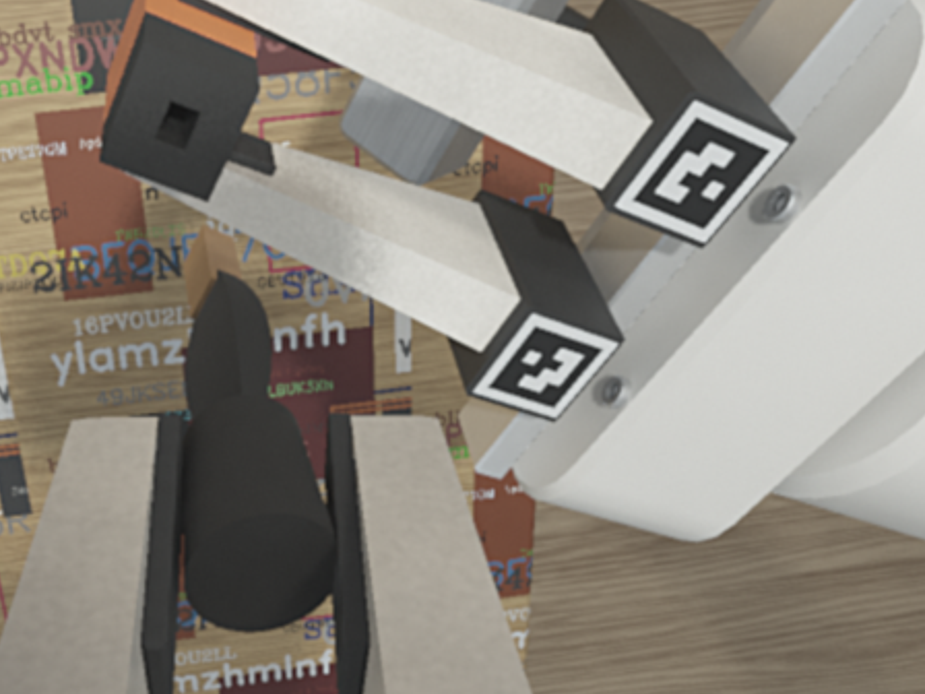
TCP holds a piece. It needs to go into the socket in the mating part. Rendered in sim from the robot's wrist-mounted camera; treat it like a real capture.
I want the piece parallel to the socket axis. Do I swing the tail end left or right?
left
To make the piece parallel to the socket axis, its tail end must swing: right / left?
left
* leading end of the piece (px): (207, 249)
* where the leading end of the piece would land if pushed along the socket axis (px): (204, 139)
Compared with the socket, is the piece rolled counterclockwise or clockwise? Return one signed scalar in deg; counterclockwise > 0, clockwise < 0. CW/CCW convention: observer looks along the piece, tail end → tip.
-3
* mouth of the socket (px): (177, 127)
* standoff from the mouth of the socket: 22.8 mm
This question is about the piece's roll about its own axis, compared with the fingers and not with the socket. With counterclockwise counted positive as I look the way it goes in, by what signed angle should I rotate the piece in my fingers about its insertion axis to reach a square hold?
27°
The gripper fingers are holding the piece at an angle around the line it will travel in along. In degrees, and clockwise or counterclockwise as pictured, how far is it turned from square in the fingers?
27 degrees, clockwise
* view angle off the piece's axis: 28°
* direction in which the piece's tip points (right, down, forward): [-0.10, -0.66, 0.75]
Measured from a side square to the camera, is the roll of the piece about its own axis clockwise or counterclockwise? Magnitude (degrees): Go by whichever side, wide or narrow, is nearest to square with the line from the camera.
clockwise, 34°
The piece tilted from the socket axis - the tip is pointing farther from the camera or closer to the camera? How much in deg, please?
farther, 4°
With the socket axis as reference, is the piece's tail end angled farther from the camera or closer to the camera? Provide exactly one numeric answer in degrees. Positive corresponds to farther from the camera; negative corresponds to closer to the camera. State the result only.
-4
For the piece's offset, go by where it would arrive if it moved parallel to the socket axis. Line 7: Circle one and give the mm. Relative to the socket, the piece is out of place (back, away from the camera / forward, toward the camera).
Back, away from the camera, 1.5 mm
